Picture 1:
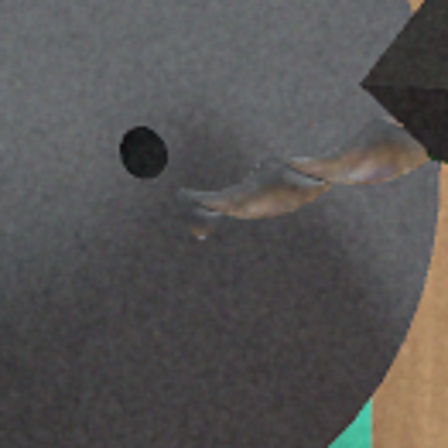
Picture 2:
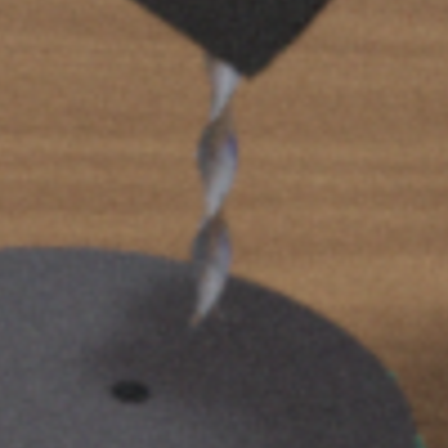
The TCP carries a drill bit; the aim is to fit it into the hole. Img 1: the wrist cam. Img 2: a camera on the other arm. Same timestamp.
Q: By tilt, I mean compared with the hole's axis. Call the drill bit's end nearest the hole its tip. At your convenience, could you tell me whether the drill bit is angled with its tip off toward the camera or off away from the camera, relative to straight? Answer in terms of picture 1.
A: Toward
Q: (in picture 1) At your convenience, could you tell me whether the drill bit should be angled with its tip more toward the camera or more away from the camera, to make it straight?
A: Away
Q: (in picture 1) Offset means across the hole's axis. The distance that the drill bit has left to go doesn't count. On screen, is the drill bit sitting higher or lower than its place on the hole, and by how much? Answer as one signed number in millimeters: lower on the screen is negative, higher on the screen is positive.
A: -7 mm
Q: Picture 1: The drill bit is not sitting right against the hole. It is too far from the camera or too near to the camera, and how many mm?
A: Too near to the camera, by 5 mm.
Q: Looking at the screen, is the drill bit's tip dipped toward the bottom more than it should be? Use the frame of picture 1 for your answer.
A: No
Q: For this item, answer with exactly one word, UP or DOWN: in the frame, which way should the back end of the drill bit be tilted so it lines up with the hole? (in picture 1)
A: UP
